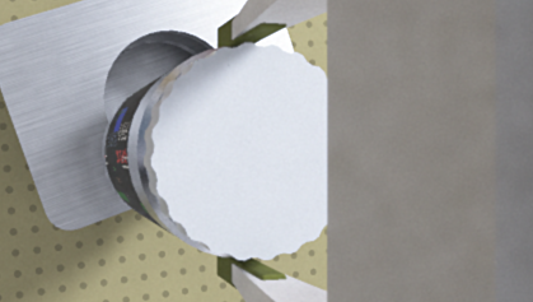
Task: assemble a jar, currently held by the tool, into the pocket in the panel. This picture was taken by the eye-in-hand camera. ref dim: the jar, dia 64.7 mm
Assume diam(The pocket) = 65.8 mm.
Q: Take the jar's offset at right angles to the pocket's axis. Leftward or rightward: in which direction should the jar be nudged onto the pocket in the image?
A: Rightward

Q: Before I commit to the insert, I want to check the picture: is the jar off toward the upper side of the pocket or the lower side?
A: It's off toward the lower side in the picture.

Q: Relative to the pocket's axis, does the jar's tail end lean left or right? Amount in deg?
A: 0.4 degrees right

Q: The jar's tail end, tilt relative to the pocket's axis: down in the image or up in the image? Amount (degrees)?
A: 0.0 degrees
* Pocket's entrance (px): (172, 98)
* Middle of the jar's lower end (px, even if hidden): (169, 151)
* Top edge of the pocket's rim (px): (172, 30)
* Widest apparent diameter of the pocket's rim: 137 px
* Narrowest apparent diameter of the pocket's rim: 132 px
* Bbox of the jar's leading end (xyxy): [105, 88, 229, 215]
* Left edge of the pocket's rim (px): (103, 97)
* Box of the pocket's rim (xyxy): [104, 30, 237, 166]
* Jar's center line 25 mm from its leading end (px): (181, 151)
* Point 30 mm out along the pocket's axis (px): (186, 92)
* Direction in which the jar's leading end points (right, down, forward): [-0.22, 0.00, 0.98]
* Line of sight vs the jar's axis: 12.3 degrees

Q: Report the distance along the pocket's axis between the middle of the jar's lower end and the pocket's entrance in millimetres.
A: Hard to tell when looking along the axis: about 0 to 21 mm. A look from the side would settle it.
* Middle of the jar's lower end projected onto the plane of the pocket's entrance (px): (168, 151)
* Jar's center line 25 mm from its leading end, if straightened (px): (181, 151)
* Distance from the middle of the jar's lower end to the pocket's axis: 25.6 mm
